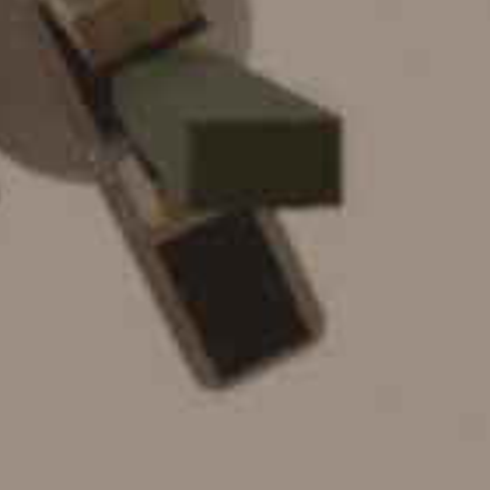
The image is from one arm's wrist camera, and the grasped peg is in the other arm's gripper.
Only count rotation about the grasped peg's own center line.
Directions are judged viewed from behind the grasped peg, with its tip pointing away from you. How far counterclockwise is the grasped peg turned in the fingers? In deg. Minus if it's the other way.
+25
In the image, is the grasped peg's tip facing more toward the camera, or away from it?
toward
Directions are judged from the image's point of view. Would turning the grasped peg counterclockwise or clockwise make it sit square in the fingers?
counterclockwise
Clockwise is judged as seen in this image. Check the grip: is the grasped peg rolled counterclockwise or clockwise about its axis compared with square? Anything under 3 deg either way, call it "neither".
clockwise
